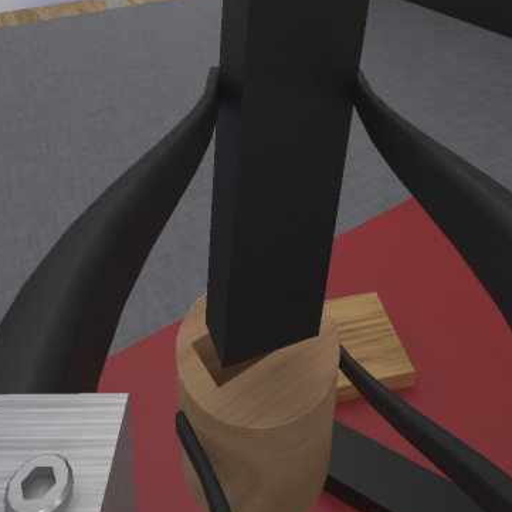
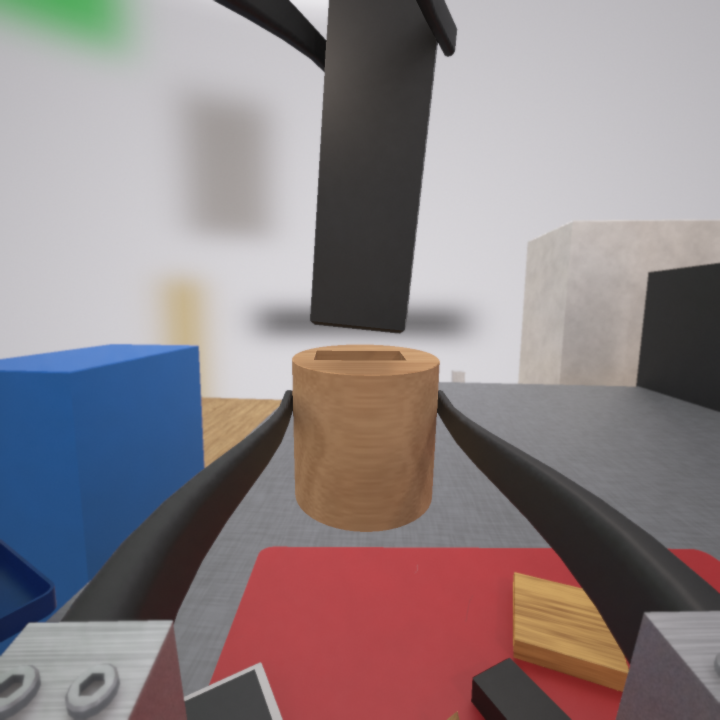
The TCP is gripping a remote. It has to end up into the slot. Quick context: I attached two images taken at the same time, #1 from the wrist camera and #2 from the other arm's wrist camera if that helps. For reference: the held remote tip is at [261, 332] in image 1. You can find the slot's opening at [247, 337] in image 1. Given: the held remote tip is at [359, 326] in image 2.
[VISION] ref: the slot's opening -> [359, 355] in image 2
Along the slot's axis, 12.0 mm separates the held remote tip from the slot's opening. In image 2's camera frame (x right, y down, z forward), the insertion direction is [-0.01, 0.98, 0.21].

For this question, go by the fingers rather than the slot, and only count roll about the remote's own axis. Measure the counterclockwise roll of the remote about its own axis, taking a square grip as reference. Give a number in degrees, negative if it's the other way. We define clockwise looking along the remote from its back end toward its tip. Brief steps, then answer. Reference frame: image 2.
Across its tip, its midline runs from [319, 322] to [401, 331]
Square in the fingers, that would run from [326, 321] to [396, 332]
So it's rolled about 23° counterclockwise
Final answer: 23
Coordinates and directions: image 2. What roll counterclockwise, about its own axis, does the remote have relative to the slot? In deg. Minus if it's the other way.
-11
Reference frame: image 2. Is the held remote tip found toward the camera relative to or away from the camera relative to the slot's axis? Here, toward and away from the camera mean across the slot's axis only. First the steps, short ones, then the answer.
Image 2: tip at [359, 326], slot at [359, 355]
Image 1: tip at [261, 332], slot at [247, 337]
Let g be the gap along the axis, d the offset away from image 2's camera, and s the offset to the right in image 2
s ≈ 0.1 mm
In image 2 it looks 10.1 mm out along the axis: 0.98 g + 0.2 d = 10.1
In image 1 it looks 1.5 mm out along the axis: 0.61 g + 0.68 d + 0.41 s = 1.5
Solving: g = 12.1 mm, d = -8.7 mm
Final answer: Toward
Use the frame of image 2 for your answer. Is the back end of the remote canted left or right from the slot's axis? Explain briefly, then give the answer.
Tip at [359, 326]
50 mm back along its center line: [372, 174]
If it were straight, that would be at [361, 174]
The difference has a component of 11.1 px right
At about 3.06 px/mm, that's 11.1 / 3.06 = 3.6 mm
Its back end leans asin(3.6 / 50) = 4° that way, so its tip points left
Final answer: Right
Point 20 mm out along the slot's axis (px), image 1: [247, 294]
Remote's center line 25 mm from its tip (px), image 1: [267, 270]
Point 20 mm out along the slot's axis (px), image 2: [359, 302]
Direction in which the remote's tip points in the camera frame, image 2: [-0.08, 0.97, 0.21]
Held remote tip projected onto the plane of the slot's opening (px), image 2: [359, 360]
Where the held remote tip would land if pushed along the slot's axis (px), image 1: [261, 358]
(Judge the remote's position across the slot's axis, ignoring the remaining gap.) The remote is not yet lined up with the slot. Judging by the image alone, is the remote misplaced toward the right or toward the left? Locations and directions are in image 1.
Toward the right
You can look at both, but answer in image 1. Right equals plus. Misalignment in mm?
4.5 mm
